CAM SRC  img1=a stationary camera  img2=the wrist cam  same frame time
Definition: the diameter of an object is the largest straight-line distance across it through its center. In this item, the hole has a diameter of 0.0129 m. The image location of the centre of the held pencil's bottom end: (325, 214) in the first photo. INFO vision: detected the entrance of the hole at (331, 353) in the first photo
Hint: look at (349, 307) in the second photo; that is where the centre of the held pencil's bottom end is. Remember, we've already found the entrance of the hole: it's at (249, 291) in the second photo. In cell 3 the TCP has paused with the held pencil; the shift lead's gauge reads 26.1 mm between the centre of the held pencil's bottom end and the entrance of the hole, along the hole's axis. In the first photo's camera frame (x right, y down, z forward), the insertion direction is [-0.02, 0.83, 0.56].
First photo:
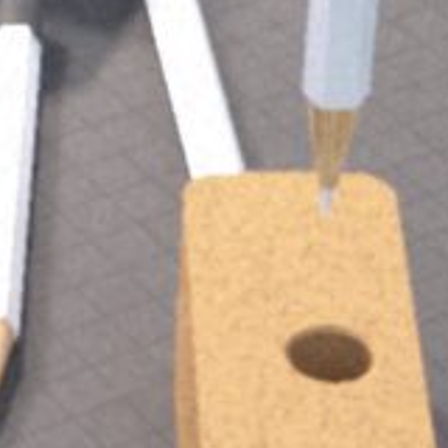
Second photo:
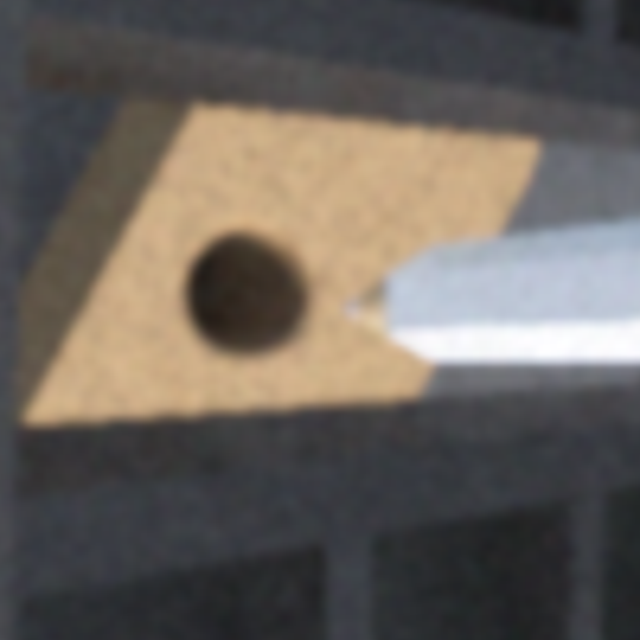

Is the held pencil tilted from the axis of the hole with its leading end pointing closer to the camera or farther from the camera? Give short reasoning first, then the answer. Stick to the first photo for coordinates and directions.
If it were straight, the held pencil would be seen about 55° from end-on
It's seen about 52° from end-on
Its tail end leans 55 - 52 = 3° closer to the camera, so its leading end points farther from the camera
=> Farther
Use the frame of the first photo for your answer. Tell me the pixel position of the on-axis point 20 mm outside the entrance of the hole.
(340, 247)
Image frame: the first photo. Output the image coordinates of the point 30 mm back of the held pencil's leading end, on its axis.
(339, 48)
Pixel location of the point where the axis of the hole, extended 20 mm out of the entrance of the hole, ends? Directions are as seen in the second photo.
(306, 294)
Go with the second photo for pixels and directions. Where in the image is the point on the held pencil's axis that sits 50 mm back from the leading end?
(564, 293)
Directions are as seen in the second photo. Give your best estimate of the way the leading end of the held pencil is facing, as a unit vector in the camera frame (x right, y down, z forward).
[-0.49, 0.06, 0.87]
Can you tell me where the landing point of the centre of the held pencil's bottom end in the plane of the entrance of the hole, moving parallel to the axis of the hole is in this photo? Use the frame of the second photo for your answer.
(272, 302)
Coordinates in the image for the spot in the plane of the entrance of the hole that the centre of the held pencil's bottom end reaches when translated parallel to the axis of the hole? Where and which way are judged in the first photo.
(314, 354)
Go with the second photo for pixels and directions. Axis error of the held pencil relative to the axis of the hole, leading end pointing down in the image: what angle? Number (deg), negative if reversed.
2
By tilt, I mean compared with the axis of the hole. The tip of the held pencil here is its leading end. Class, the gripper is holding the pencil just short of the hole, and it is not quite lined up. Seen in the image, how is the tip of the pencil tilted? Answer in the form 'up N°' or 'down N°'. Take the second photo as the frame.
down 2°
